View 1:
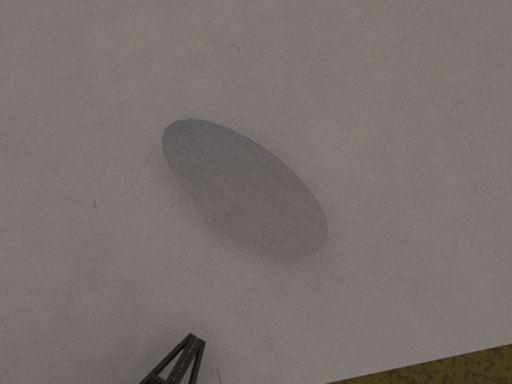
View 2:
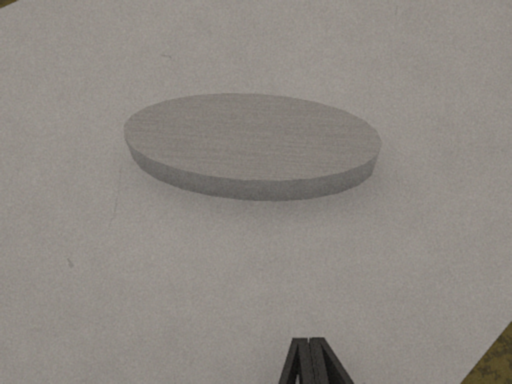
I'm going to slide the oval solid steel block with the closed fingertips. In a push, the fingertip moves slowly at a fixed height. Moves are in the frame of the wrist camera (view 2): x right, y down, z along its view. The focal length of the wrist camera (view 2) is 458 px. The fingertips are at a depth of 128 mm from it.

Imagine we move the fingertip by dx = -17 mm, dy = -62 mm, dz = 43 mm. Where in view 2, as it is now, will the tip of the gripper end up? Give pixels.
[249, 145]

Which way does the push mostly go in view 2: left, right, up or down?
up

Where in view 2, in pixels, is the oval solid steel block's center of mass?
[250, 145]

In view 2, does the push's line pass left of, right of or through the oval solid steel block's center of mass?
Through it

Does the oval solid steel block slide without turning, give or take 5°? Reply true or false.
true
